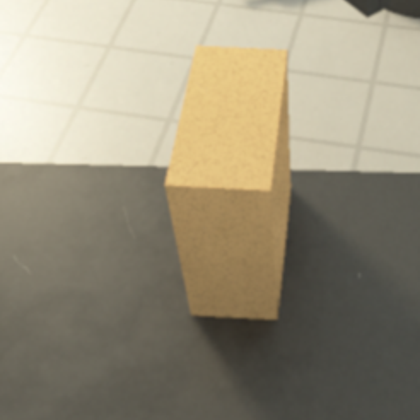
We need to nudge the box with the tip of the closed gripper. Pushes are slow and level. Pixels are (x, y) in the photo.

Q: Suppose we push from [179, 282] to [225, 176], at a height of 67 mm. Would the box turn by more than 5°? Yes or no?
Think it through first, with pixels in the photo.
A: In the photo, it goes mostly up.
The center of mass is at [237, 186]. Projected to the push's height, it's at [234, 157].
The push's line passes through the center of mass.
Pushing up, through the center of mass, slides it with almost no turn.
Answer: No
